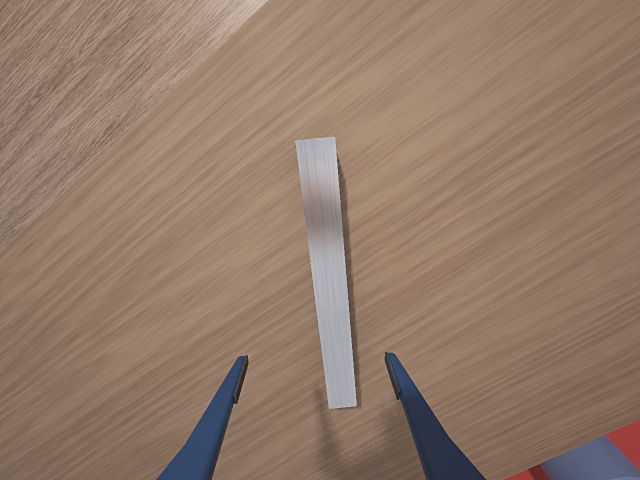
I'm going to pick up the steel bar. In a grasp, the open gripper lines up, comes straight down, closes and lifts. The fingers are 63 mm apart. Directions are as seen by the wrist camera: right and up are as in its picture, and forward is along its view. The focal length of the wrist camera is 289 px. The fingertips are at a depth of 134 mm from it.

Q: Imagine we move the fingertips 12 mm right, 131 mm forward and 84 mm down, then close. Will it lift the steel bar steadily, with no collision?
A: No.

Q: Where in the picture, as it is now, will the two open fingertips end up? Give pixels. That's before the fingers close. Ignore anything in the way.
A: (296, 392) and (365, 390)

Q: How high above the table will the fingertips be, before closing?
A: 15 mm

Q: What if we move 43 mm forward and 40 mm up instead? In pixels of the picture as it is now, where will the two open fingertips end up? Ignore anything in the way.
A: (265, 263) and (368, 261)

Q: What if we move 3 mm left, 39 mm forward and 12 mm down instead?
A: (258, 352) and (364, 349)

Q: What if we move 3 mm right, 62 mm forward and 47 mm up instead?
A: (275, 252) and (368, 250)

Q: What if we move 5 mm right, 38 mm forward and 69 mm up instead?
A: (273, 216) and (378, 215)

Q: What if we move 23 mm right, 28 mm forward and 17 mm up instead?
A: (302, 307) and (415, 305)

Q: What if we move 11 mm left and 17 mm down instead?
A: (223, 396) and (360, 393)

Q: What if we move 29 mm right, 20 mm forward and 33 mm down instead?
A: (312, 406) and (430, 403)
